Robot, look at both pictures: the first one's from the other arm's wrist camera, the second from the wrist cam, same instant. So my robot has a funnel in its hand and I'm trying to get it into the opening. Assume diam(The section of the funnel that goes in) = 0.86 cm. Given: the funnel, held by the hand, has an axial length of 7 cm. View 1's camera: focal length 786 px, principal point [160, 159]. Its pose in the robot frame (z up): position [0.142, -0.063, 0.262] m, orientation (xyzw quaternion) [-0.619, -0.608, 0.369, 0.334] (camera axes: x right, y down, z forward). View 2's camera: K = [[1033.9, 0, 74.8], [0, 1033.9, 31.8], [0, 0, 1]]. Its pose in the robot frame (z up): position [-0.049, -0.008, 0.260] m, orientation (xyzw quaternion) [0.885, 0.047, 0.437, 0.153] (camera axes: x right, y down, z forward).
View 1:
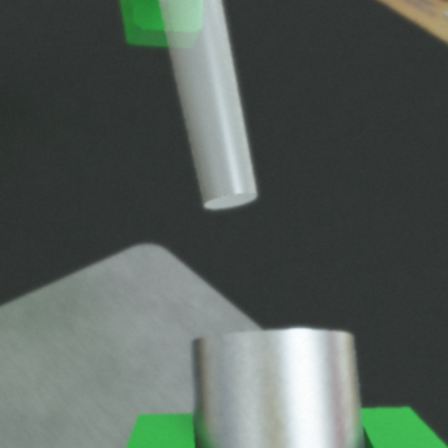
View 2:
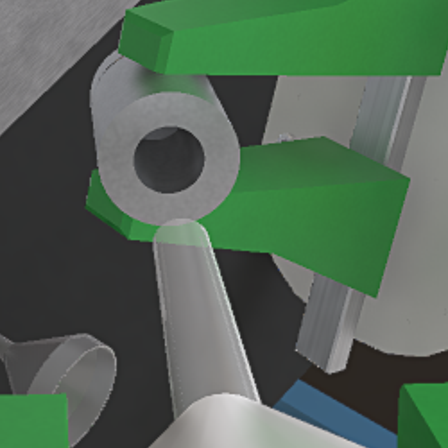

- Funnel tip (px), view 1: [230, 201]
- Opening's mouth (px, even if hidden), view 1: [270, 340]
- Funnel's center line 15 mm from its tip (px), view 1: [208, 94]
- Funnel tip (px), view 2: [180, 242]
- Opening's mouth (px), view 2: [169, 160]
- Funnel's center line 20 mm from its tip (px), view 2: [204, 351]
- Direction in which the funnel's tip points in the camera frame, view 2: [-0.03, -0.38, 0.92]
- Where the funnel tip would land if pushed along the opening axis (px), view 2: [165, 187]
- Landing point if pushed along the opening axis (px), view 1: [238, 340]

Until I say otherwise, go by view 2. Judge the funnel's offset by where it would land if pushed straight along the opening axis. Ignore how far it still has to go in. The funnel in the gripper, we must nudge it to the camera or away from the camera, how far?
To the camera, 3.7 mm.

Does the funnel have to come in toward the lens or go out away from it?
in

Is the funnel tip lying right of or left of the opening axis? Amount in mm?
1.5 mm left

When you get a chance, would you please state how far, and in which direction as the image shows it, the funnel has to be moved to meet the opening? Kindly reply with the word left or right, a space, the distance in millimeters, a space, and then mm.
right 1.5 mm

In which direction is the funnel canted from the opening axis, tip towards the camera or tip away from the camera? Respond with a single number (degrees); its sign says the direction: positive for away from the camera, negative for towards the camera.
-8

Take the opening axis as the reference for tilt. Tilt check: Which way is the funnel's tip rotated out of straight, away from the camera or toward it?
The tip is rotated 8° toward the camera.

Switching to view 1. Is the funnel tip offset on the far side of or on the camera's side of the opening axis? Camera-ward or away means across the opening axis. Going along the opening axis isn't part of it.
Camera's side

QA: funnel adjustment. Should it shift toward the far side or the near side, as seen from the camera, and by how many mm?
Far side, 0.7 mm
